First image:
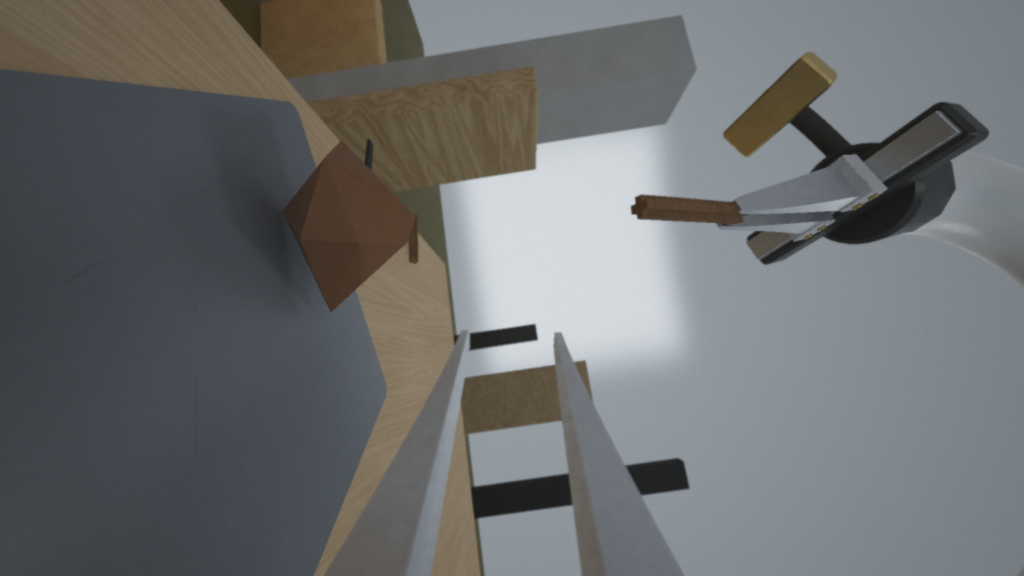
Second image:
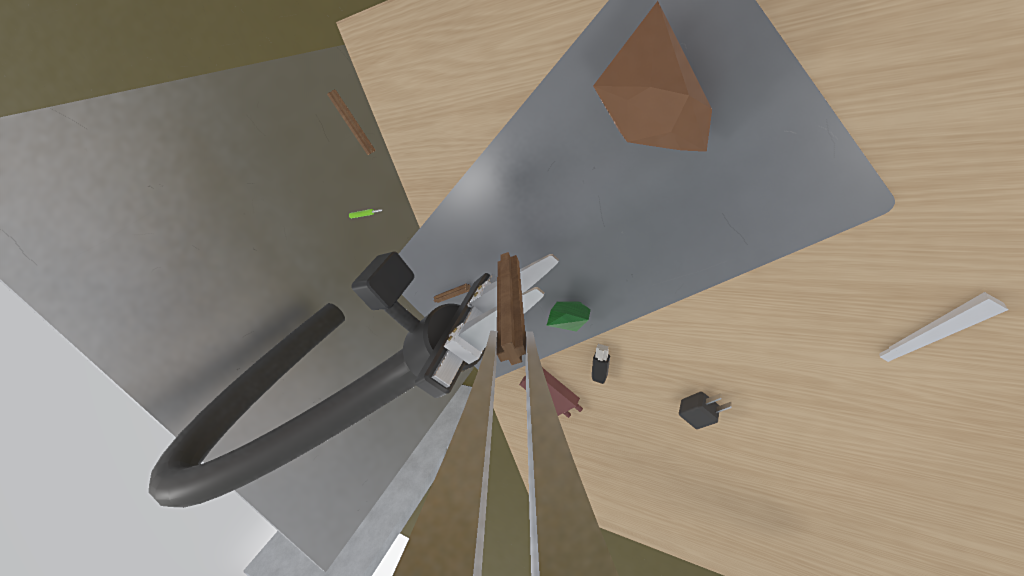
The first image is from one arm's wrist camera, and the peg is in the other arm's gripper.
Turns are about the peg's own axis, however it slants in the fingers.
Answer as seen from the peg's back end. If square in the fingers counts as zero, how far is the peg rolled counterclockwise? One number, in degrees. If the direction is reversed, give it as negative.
22.5

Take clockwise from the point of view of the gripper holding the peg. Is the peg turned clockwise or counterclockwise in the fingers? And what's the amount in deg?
counterclockwise, 22.5°
